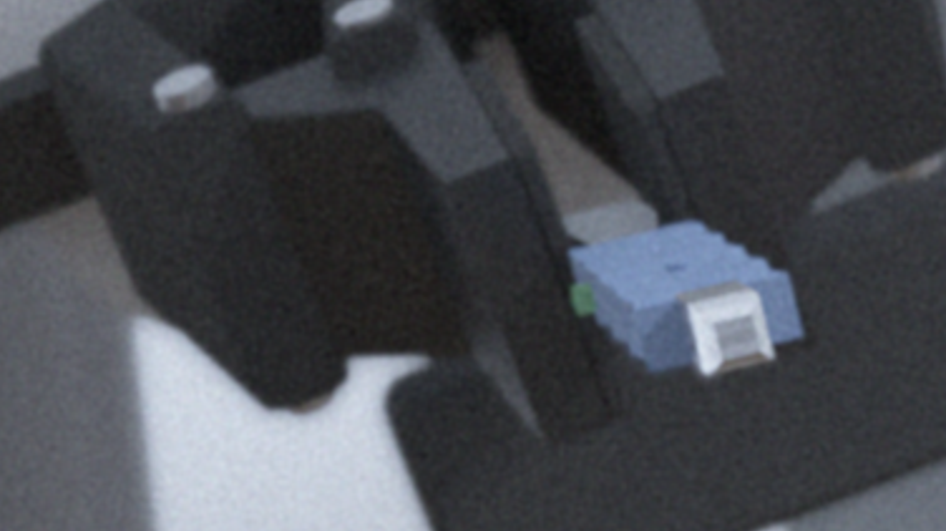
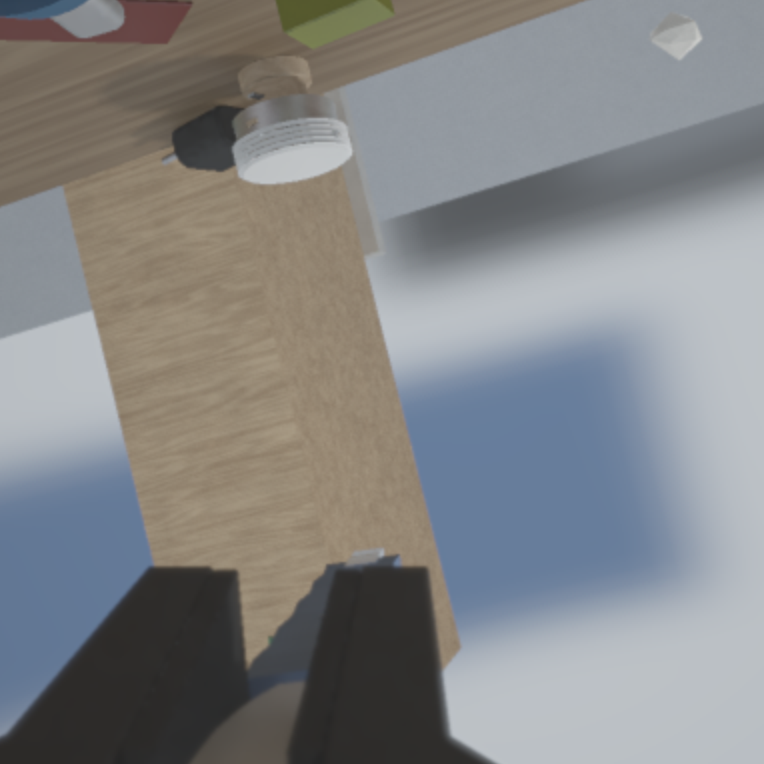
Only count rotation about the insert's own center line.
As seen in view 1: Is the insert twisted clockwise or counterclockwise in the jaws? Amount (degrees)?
clockwise, 8°
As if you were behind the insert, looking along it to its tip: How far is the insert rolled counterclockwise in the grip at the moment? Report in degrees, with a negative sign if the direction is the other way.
8
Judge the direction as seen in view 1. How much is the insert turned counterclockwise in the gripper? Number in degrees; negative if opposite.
-8
